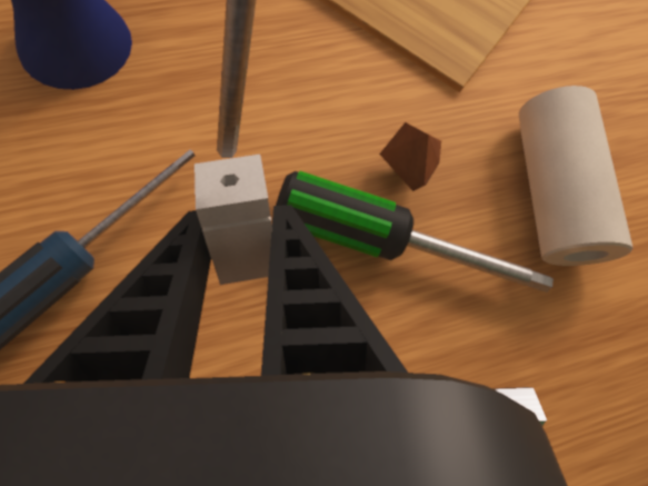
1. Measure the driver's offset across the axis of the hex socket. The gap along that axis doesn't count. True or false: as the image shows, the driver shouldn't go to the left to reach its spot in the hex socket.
False
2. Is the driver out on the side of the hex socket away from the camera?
No
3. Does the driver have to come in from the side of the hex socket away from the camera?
No
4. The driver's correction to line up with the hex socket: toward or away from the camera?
Away
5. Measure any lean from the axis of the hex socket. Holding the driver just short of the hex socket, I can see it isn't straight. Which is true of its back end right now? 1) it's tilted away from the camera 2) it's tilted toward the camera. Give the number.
2
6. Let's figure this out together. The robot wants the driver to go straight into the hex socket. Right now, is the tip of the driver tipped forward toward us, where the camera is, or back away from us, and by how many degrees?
Back away from us, 15 degrees.
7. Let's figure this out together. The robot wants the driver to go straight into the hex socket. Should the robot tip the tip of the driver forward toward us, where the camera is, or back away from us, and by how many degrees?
Forward toward us, 15 degrees.
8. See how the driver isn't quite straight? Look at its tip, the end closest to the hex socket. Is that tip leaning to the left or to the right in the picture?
Left
